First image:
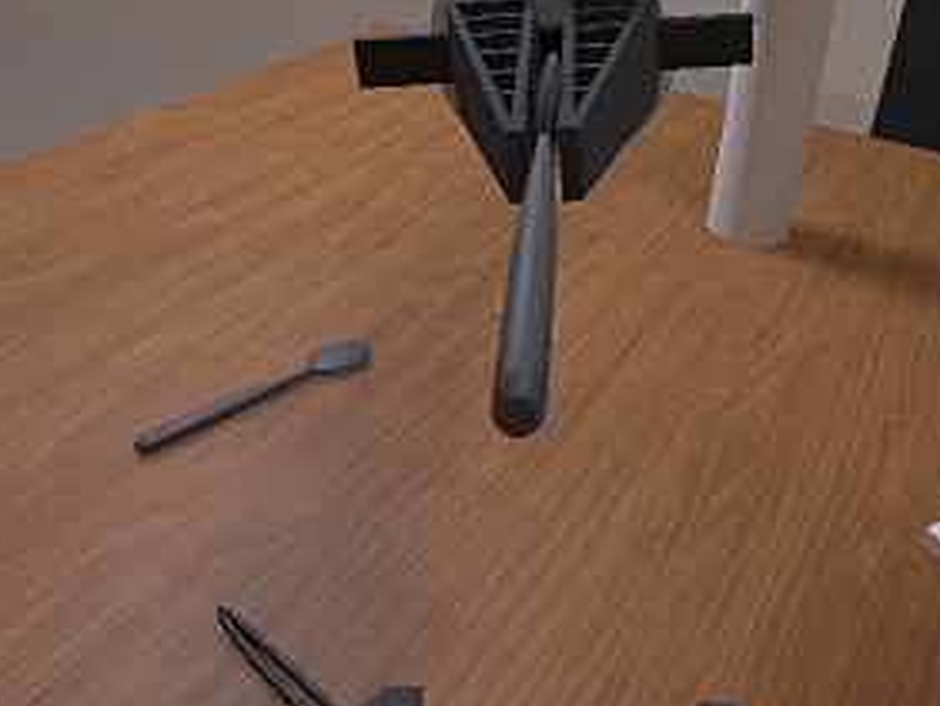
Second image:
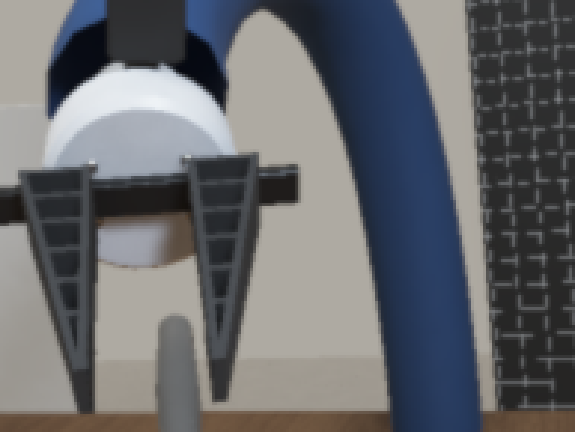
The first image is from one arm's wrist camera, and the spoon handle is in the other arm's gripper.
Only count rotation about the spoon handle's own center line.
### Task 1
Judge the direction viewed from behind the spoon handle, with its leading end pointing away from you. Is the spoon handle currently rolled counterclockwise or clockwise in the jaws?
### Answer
Counterclockwise
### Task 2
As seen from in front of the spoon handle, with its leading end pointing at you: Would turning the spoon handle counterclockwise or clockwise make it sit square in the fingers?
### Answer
Counterclockwise
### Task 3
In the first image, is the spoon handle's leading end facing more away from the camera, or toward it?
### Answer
Toward
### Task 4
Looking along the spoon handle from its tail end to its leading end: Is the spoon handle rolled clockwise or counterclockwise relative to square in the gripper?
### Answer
Counterclockwise
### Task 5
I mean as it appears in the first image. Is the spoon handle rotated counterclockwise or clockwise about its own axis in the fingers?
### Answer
Clockwise
